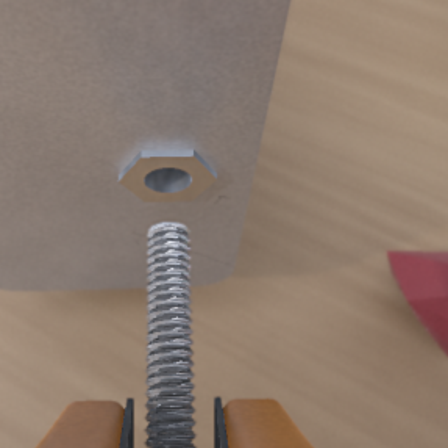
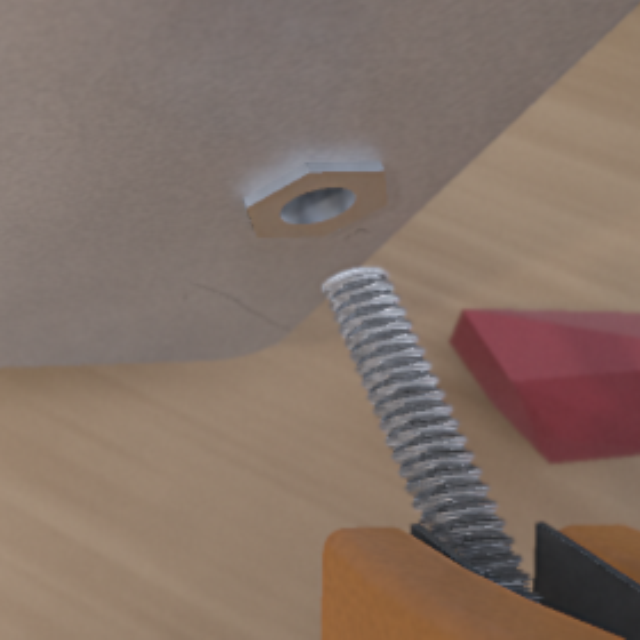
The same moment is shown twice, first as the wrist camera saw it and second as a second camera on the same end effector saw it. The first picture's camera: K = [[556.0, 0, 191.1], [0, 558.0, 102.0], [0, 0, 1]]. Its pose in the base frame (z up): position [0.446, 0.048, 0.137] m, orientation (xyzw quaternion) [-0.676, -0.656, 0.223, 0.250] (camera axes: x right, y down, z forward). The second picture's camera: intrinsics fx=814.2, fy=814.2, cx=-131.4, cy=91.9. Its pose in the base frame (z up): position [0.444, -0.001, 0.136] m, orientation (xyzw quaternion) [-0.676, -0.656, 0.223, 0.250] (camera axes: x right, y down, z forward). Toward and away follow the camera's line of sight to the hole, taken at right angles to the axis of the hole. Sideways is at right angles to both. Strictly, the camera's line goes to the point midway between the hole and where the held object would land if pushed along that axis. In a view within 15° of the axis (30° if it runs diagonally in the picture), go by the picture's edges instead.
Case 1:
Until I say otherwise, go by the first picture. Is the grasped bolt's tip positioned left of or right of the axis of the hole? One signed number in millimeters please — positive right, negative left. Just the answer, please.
0.0

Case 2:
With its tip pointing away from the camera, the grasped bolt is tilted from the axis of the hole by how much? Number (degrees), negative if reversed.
0
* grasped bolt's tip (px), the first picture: (168, 231)
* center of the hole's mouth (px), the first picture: (167, 180)
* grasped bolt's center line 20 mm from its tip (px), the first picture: (170, 390)
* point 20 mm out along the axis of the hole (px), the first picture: (169, 318)
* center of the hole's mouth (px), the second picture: (317, 206)
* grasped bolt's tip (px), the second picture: (354, 280)
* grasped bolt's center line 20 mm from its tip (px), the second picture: (457, 513)
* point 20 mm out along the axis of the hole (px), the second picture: (406, 407)
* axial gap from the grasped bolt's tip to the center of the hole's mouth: 8.4 mm
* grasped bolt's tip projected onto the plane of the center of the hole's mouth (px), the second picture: (319, 203)
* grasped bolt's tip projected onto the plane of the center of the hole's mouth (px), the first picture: (168, 178)
